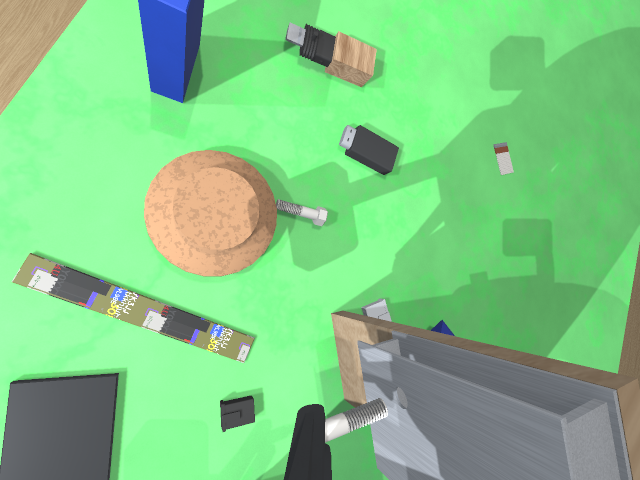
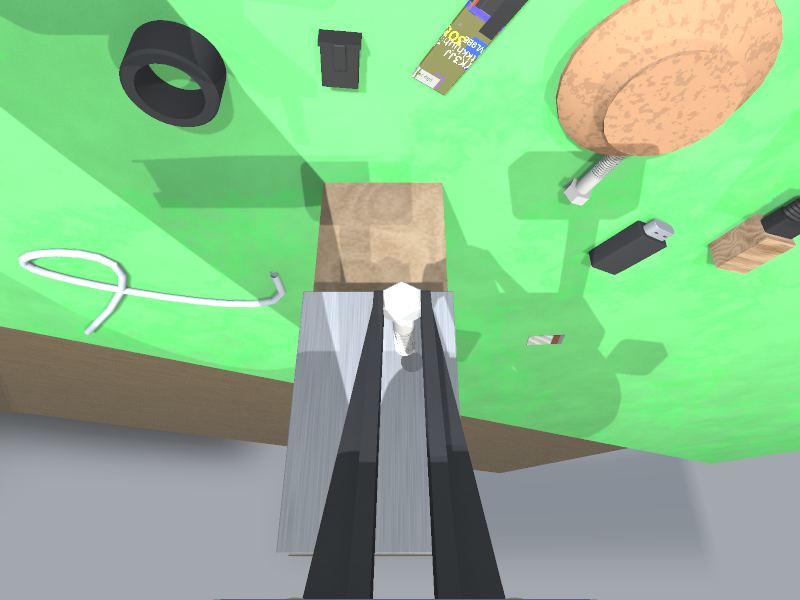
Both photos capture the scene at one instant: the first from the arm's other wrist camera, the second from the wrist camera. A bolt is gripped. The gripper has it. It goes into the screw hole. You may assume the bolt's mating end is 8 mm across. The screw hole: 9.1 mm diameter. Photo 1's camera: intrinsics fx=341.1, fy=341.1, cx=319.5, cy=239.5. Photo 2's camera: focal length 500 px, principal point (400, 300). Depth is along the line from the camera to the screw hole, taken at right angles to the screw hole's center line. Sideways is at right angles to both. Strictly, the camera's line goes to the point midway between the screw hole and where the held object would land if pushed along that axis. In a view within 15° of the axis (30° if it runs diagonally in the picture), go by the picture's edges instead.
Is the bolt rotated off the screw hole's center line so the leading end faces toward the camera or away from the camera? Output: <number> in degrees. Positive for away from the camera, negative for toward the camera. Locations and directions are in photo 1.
-3
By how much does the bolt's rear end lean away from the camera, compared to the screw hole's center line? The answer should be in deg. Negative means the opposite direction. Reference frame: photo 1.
+3
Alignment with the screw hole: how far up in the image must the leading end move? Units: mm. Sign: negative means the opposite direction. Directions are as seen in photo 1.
+0.9
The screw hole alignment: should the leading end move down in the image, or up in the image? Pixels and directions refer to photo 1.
Up
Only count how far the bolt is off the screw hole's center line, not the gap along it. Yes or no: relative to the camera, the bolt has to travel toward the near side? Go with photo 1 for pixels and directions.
Yes
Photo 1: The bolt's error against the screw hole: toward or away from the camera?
Away
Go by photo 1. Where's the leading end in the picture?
(383, 407)
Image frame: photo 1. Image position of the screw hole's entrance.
(400, 397)
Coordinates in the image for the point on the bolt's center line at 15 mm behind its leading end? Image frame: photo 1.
(352, 419)
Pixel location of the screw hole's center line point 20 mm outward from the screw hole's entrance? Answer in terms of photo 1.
(360, 413)
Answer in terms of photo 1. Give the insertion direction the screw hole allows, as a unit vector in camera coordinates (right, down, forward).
[0.91, -0.13, 0.40]
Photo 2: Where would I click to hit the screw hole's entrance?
(412, 361)
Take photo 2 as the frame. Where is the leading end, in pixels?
(405, 347)
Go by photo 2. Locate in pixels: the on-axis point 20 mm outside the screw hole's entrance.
(413, 341)
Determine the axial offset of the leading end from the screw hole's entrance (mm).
7.3 mm
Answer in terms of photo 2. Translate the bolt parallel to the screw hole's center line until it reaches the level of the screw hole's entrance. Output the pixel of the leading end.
(404, 353)
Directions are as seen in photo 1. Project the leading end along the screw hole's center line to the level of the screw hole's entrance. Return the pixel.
(397, 401)
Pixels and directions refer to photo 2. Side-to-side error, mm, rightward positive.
-3.0 mm
